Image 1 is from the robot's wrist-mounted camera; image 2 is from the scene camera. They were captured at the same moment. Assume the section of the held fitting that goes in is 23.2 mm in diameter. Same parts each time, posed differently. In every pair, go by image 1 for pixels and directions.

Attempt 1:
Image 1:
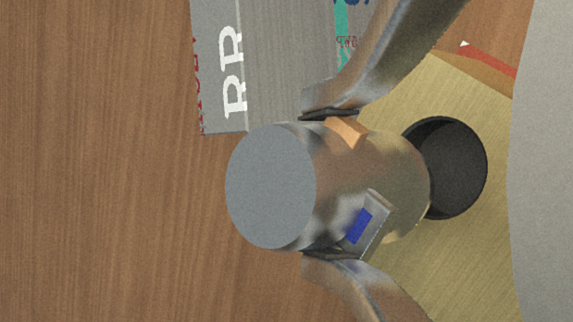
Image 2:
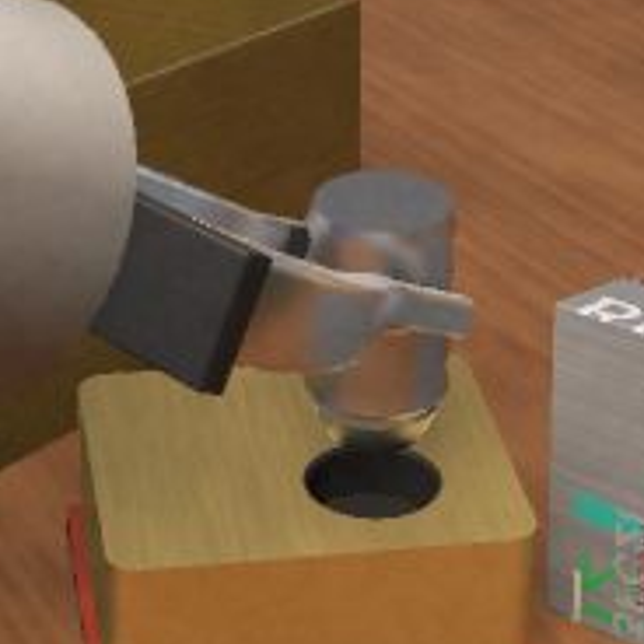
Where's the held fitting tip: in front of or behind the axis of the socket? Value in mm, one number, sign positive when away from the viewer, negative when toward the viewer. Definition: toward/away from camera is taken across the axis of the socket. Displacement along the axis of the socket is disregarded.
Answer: 4.8
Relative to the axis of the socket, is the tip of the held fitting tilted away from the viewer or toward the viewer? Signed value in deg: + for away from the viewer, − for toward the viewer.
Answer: 0.0
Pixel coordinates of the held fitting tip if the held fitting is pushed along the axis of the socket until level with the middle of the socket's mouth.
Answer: (416, 186)

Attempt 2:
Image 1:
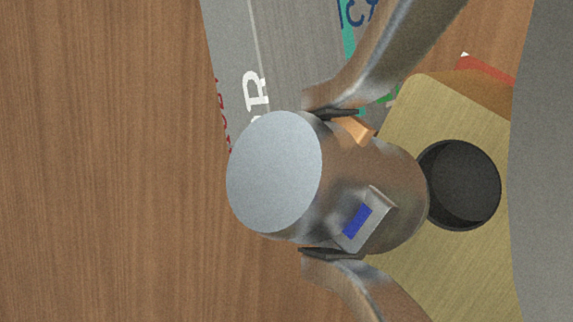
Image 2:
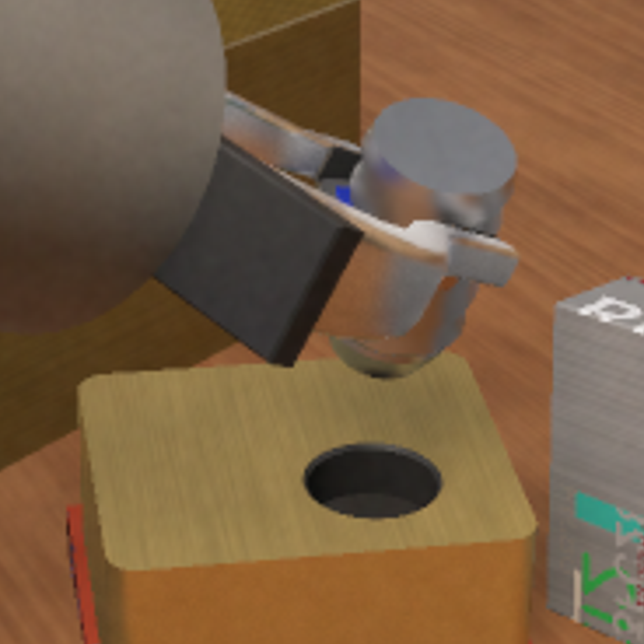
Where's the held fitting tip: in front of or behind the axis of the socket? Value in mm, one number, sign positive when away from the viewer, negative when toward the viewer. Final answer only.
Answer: 0.0
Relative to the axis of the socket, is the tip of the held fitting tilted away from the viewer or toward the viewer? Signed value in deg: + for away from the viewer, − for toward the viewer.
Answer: 6.1
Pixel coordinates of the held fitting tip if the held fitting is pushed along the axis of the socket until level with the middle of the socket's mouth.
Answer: (453, 185)

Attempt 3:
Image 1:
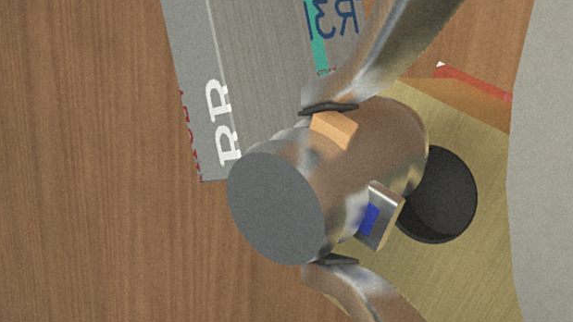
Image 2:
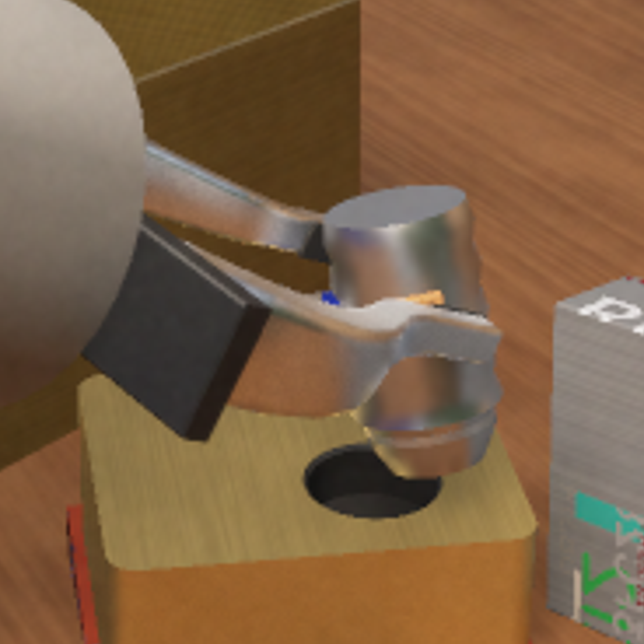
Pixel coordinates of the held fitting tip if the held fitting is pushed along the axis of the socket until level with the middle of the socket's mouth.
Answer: (421, 132)

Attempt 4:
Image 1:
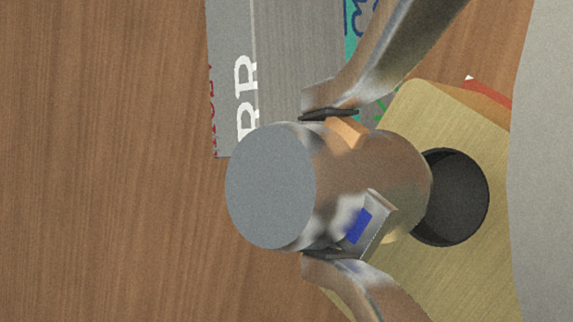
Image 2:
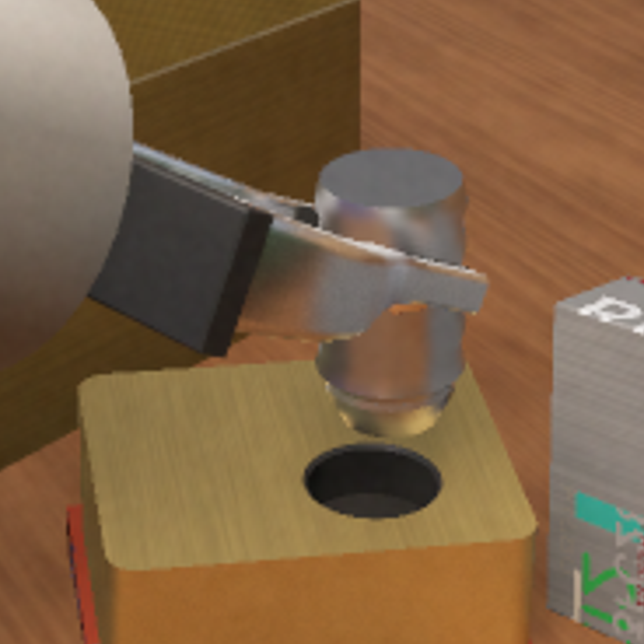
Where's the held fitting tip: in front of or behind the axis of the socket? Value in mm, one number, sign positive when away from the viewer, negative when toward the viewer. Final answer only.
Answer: 1.7
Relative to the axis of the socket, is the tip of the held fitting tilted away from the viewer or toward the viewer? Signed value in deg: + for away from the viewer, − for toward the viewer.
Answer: 0.2
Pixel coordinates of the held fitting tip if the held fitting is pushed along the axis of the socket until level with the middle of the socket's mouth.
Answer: (433, 188)
